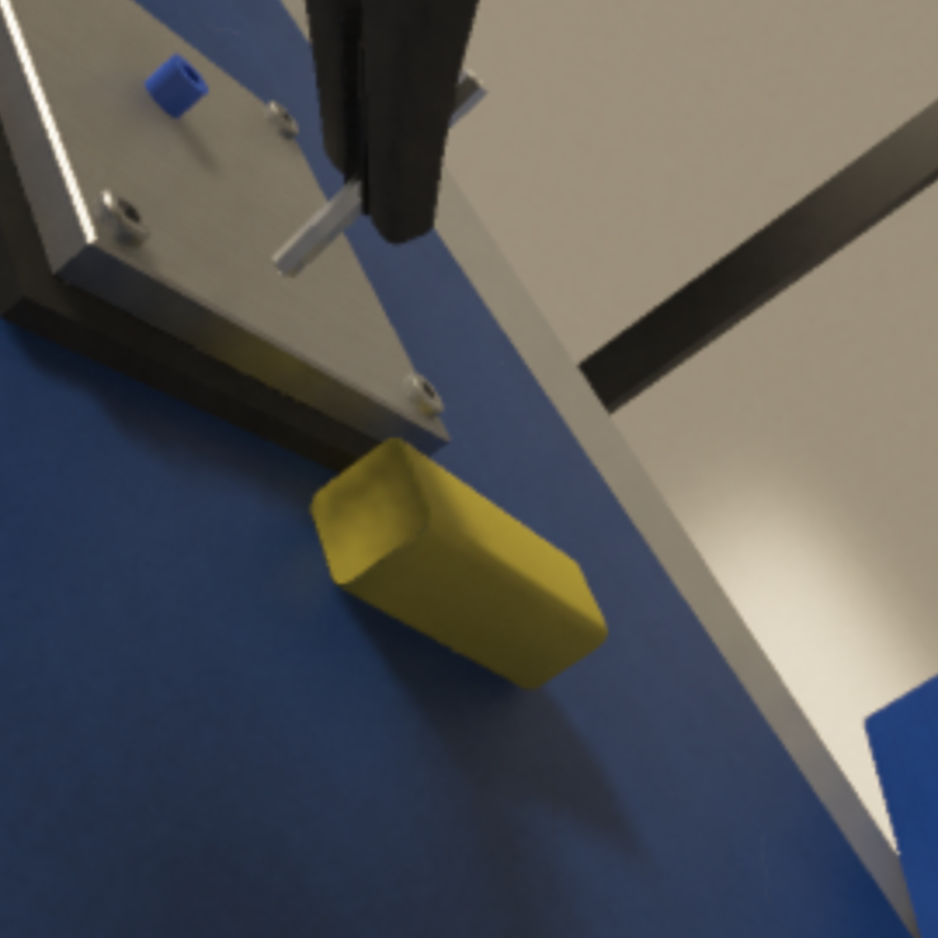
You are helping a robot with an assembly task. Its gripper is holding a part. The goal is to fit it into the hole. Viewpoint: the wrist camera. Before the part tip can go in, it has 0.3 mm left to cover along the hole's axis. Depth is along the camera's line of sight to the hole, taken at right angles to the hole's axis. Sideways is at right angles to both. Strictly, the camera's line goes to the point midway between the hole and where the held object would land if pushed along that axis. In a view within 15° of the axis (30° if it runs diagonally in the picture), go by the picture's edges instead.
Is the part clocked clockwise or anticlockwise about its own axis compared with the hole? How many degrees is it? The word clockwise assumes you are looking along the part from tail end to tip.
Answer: Hard to tell from this view: somewhere between 27 deg clockwise and 25 deg anticlockwise. I'd look again from closer, or from another side.
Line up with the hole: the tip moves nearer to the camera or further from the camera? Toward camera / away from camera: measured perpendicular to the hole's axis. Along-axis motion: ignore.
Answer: Further
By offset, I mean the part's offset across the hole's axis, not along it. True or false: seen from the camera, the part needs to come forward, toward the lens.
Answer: False
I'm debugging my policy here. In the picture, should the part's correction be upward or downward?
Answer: Upward
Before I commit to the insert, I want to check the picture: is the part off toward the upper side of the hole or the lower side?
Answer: It's off toward the lower side in the picture.
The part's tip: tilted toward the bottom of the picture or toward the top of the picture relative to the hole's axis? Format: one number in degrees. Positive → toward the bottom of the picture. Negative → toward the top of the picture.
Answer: 4
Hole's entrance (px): [191, 73]
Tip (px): [281, 268]
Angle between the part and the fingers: 53 deg
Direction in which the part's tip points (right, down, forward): [-0.71, 0.64, 0.31]
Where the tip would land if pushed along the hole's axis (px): [280, 269]
